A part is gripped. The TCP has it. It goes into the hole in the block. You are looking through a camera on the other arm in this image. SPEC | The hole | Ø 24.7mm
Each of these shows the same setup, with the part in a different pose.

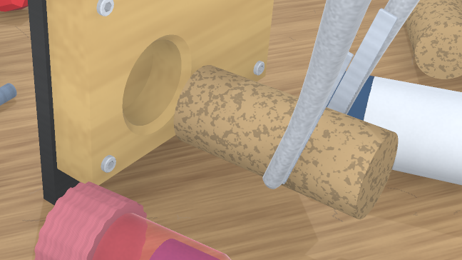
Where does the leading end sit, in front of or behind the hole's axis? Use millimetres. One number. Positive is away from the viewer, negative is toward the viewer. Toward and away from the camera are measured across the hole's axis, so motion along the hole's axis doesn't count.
8.3

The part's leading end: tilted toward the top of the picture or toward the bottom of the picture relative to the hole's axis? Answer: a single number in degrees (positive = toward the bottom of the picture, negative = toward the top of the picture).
1.7
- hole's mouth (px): (158, 85)
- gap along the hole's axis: 8.6 mm

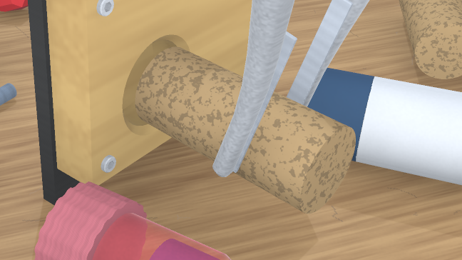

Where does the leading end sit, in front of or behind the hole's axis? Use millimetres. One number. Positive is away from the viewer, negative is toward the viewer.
0.1

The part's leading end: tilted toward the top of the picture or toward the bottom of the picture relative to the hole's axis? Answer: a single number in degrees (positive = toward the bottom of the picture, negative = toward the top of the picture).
-3.1
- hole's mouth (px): (158, 85)
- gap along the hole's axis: 1.5 mm

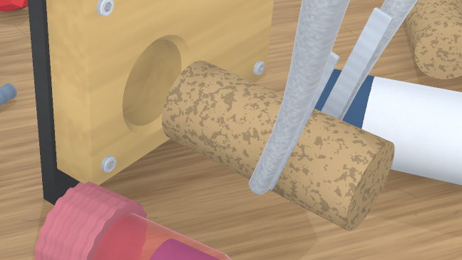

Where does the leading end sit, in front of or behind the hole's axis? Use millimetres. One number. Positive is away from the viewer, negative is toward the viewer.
-0.4

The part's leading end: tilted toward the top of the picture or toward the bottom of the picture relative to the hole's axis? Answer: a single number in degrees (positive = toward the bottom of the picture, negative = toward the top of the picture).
-1.4
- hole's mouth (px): (158, 85)
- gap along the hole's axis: 10.6 mm

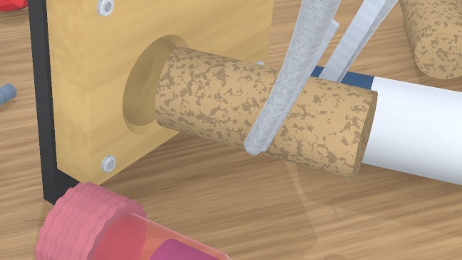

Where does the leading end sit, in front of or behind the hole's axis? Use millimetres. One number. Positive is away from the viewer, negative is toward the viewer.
1.9

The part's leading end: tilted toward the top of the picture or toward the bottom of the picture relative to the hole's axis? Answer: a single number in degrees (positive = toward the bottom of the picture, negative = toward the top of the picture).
8.9
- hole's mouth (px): (158, 85)
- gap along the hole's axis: 3.0 mm

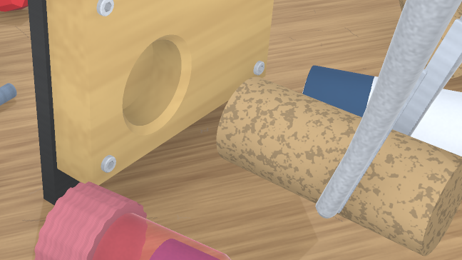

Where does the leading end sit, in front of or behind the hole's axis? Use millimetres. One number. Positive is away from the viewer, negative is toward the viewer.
-0.5

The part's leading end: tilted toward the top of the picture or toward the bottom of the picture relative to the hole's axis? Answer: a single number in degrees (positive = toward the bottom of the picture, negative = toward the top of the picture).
0.0
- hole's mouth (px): (158, 85)
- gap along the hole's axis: 27.2 mm

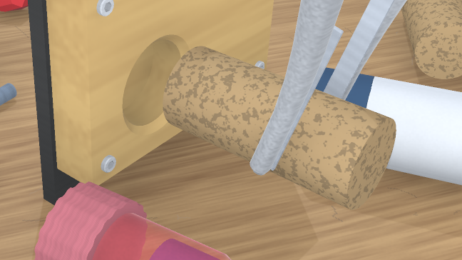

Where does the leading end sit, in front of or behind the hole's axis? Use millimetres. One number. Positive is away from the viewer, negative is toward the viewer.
-0.7

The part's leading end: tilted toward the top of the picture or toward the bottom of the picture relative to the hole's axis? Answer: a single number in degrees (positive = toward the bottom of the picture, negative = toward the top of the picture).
0.0
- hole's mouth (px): (158, 85)
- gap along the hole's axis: 9.6 mm

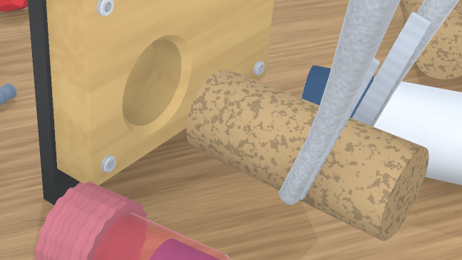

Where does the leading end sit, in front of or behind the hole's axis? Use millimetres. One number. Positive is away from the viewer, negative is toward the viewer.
0.0

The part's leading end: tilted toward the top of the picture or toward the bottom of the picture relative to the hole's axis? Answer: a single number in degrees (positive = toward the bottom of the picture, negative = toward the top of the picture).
0.0
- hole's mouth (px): (158, 85)
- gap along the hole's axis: 18.4 mm

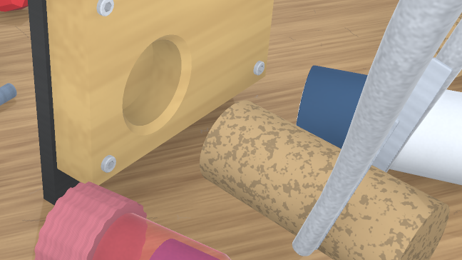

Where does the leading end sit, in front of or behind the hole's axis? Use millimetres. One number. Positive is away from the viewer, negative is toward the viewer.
-1.3

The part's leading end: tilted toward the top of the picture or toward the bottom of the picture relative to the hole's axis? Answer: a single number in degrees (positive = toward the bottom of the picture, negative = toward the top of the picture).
-4.5
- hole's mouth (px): (158, 85)
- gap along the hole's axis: 26.8 mm
